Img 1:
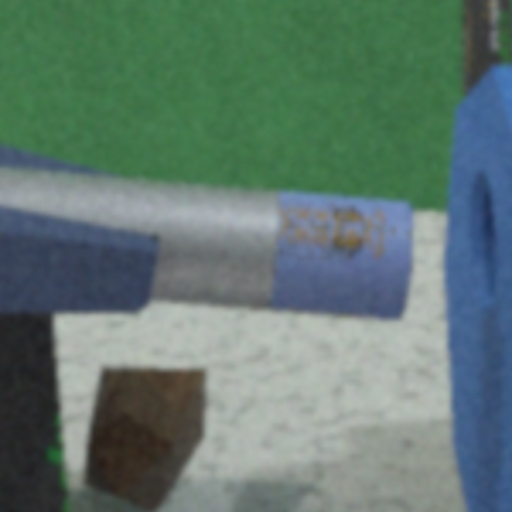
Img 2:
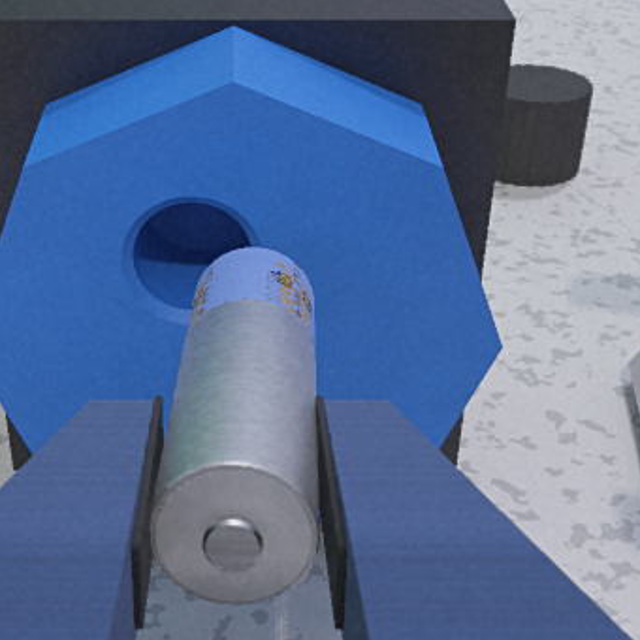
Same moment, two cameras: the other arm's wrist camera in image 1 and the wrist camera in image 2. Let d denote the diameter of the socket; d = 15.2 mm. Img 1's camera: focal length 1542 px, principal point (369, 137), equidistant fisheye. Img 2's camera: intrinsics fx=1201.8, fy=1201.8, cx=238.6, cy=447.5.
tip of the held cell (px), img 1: (406, 262)
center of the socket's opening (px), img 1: (482, 241)
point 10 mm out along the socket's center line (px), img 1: (403, 244)
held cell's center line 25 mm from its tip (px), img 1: (197, 244)
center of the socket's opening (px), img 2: (192, 262)
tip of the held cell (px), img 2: (254, 303)
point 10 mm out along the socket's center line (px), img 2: (189, 301)
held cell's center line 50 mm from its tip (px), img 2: (233, 538)
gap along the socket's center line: 10.8 mm
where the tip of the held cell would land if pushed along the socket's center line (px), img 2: (253, 261)
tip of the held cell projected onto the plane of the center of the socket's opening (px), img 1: (494, 258)
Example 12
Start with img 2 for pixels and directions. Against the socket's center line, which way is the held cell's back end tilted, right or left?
left
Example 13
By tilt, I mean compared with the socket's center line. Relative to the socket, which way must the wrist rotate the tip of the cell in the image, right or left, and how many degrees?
Left, 3 degrees
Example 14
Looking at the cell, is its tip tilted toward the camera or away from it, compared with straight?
away
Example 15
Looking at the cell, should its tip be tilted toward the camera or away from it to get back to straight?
toward
